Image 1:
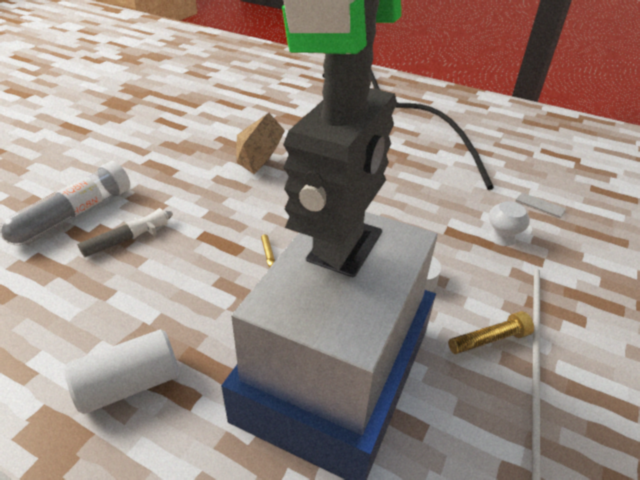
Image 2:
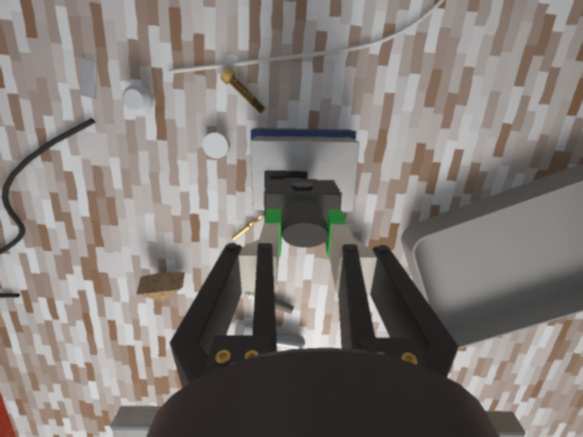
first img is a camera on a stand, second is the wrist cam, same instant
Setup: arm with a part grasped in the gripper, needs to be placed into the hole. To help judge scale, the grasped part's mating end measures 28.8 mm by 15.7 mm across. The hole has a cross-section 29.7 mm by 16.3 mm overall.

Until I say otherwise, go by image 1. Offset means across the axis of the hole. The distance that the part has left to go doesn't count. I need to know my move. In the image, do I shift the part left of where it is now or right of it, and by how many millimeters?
Right of it, 4.5 mm

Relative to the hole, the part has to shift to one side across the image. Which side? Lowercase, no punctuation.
right

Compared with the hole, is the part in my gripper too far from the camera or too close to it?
It's too close to the camera.

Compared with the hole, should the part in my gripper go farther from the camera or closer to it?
It should go farther from the camera.
